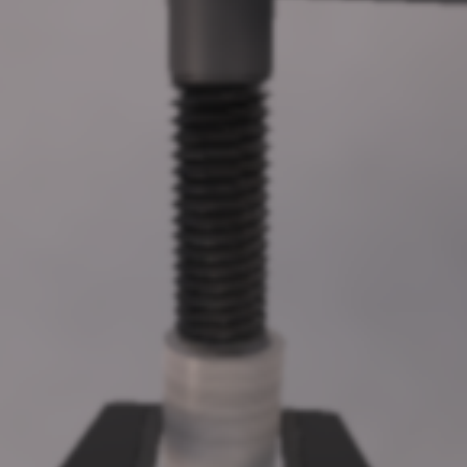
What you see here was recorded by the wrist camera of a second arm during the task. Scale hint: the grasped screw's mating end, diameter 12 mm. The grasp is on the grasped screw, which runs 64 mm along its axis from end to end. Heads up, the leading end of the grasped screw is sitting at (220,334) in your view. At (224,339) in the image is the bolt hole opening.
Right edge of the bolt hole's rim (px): (272,341)
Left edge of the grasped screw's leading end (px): (175,334)
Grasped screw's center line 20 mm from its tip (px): (220,176)
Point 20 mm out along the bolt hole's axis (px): (230,197)
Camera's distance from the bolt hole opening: 10.4 cm
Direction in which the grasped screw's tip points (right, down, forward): [0.00, 0.93, 0.38]
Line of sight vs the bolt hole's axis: 69°
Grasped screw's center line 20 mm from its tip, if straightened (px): (227,175)
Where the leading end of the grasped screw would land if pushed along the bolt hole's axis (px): (219,364)

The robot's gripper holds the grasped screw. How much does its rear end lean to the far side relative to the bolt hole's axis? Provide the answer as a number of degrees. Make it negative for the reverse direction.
-2

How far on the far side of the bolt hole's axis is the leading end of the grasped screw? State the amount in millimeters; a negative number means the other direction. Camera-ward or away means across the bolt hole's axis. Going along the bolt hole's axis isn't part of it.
-9.2

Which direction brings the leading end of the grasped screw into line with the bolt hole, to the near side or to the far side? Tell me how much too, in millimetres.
Far side, 9.2 mm

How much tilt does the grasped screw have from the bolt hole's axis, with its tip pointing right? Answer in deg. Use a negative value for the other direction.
2

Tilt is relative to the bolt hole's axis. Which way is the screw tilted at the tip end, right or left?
Right

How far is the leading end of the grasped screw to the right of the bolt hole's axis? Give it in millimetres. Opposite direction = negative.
-0.6
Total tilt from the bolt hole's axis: 3°
